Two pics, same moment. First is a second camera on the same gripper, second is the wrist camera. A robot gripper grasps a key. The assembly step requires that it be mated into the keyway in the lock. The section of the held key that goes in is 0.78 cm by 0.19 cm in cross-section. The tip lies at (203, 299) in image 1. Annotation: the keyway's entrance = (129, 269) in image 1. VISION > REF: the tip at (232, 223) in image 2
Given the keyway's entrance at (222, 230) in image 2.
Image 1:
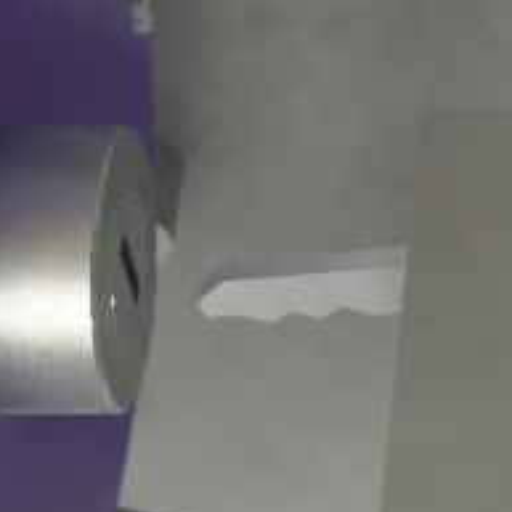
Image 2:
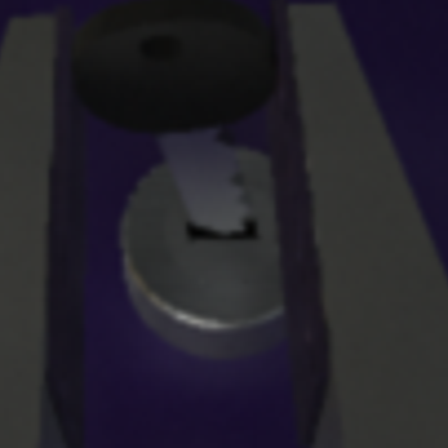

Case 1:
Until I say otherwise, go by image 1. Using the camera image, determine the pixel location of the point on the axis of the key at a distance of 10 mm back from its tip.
(319, 289)
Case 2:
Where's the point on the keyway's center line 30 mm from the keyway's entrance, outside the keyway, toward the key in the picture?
(486, 272)
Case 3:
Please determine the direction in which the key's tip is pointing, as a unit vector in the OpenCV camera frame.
[-0.99, 0.09, 0.13]
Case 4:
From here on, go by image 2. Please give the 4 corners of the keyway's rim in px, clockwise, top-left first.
(186, 221), (257, 219), (258, 238), (187, 241)
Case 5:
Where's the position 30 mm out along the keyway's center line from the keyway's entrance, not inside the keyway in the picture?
(225, 91)
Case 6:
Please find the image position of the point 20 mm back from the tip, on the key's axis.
(199, 135)
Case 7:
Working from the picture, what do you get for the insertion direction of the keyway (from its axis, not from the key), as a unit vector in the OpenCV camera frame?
[0.07, 0.58, 0.81]
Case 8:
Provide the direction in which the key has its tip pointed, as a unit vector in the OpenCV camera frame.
[0.25, 0.56, 0.79]
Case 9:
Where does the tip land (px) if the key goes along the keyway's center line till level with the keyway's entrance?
(231, 247)
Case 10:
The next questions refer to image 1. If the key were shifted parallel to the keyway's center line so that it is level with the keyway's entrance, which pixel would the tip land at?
(127, 298)
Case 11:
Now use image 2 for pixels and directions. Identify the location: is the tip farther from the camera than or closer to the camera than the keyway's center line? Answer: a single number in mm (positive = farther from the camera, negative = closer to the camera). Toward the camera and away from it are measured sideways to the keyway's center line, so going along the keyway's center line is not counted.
-2.3
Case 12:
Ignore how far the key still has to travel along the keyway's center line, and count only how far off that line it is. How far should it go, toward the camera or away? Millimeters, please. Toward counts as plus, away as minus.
-2.3 mm
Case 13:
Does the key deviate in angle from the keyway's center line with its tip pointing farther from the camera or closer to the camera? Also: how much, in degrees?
1° farther
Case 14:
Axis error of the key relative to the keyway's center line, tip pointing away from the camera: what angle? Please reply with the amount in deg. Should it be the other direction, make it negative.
1
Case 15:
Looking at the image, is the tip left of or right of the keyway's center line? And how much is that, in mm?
1.1 mm right
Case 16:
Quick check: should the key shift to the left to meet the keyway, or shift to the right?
It should shift to the left.
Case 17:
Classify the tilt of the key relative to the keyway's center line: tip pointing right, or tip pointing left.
Right
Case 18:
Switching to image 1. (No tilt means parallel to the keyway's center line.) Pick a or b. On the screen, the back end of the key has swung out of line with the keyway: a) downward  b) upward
b
